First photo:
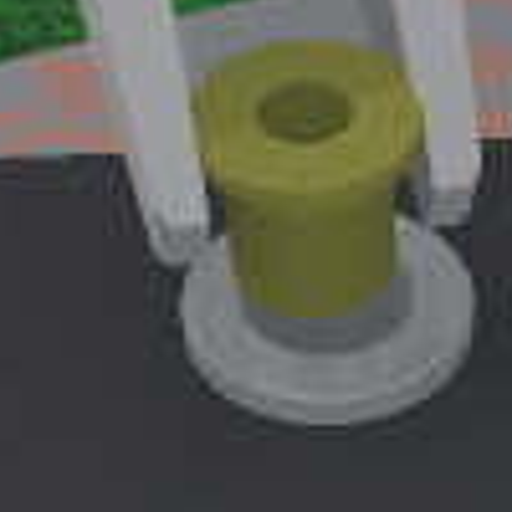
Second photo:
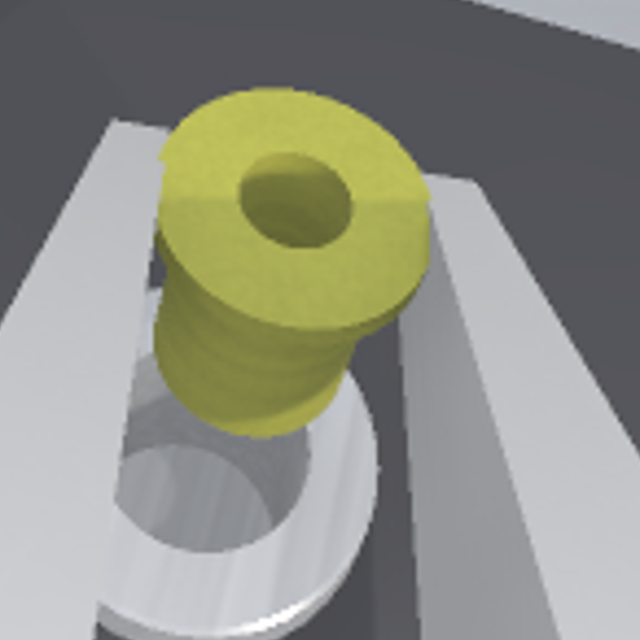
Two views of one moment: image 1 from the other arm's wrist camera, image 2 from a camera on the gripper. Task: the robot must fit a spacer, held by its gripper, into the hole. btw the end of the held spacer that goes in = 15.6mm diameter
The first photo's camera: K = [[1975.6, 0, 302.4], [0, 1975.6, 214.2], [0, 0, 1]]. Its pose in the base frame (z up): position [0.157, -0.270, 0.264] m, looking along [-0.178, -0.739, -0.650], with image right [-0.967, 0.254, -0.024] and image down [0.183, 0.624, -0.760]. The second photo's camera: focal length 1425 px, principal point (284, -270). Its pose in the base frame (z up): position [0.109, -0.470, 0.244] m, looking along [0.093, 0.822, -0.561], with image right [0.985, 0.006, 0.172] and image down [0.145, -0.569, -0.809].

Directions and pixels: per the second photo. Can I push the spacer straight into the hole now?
No. Shift the spacer 1.4 mm left and 4.2 mm closer to the camera. Then guide it straight in.
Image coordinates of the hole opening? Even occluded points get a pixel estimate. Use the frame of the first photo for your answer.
(327, 293)
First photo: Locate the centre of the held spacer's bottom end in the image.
(312, 259)
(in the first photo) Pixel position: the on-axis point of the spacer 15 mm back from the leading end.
(306, 138)
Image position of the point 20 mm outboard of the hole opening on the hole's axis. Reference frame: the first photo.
(323, 134)
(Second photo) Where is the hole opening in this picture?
(204, 440)
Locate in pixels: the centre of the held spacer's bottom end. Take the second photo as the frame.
(250, 342)
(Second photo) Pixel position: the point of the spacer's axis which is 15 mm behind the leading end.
(287, 224)
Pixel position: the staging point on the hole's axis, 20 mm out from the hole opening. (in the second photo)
(243, 297)
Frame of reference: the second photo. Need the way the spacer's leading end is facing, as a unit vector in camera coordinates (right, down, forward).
[-0.20, 0.82, 0.54]
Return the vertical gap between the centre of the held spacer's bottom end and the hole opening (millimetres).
8.3 mm
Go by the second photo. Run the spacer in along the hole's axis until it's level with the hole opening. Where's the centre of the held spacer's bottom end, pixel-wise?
(234, 399)
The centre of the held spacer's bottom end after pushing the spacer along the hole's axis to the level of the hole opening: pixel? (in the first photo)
(314, 323)
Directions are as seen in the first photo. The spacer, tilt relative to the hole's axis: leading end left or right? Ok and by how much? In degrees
right, 1°
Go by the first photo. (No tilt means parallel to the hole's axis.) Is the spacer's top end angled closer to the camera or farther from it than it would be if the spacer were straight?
It's angled closer to the camera.
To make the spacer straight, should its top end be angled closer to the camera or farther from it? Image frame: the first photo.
It should be angled farther from the camera.
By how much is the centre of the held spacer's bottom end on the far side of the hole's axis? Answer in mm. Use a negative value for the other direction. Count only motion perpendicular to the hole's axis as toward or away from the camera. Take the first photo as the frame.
-4.2
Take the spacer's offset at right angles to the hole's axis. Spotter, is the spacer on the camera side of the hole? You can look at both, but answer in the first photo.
Yes
